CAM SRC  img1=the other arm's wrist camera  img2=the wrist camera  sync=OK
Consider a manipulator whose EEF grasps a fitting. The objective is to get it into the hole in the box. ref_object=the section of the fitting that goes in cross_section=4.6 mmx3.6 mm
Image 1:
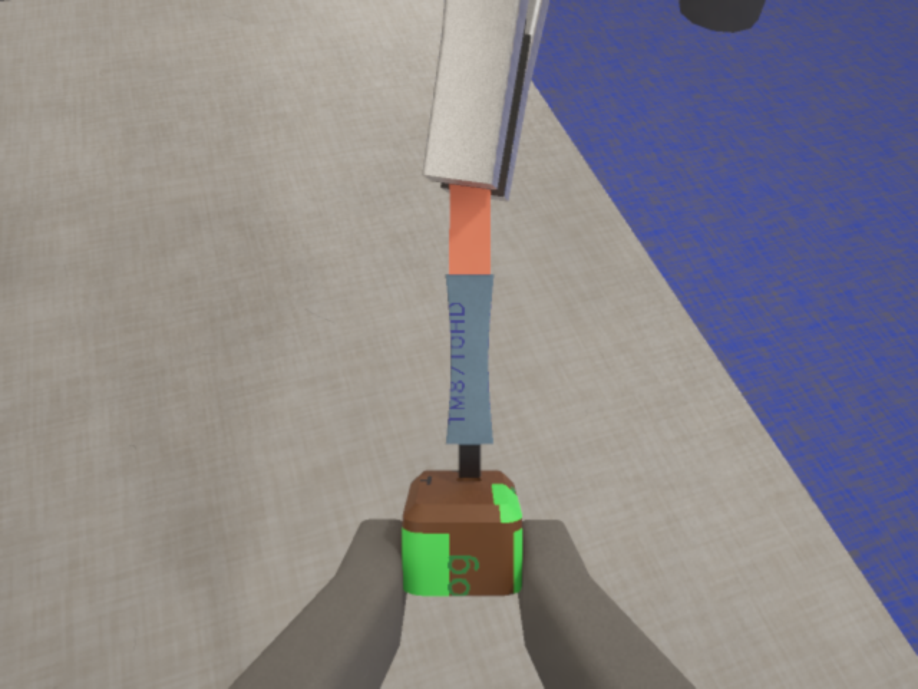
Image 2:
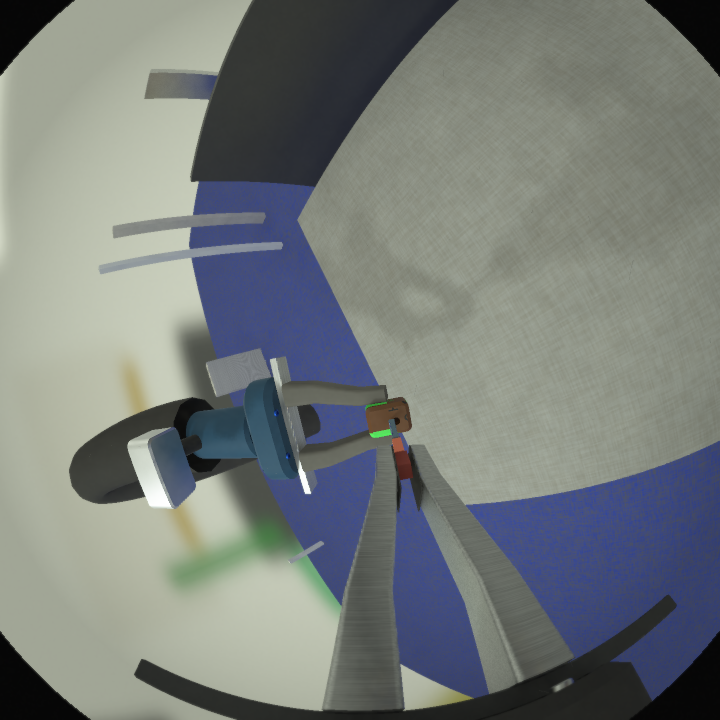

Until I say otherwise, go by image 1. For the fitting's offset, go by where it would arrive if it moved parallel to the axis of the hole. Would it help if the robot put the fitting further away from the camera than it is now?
Yes
